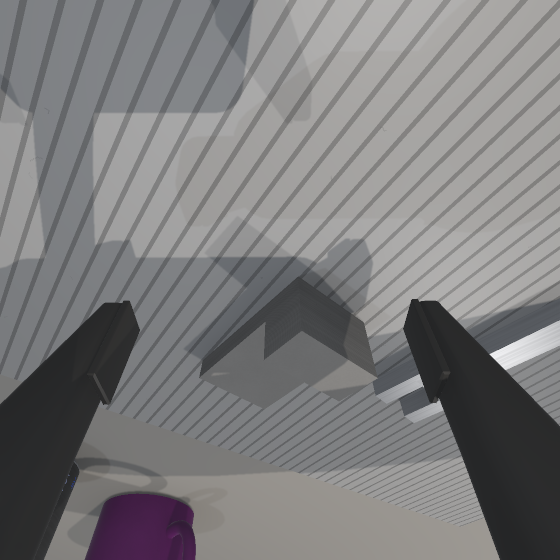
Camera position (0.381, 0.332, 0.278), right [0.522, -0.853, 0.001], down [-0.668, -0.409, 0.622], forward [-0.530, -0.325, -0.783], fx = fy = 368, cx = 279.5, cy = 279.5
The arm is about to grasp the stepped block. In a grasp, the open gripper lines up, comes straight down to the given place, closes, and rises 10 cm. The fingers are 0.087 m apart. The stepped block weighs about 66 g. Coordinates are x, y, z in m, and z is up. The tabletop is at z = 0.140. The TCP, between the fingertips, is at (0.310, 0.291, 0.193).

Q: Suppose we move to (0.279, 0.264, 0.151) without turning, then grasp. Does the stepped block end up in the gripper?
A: No
